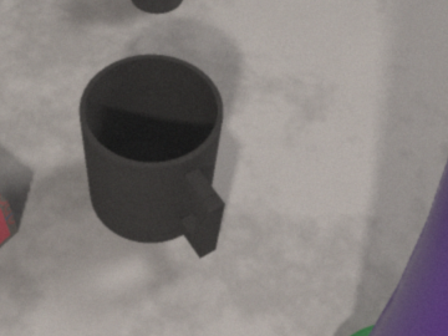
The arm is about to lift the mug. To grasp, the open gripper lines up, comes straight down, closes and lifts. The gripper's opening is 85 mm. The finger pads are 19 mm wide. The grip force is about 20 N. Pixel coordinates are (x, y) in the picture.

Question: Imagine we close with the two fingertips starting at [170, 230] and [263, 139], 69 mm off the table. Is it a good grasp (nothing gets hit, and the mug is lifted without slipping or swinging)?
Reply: Yes
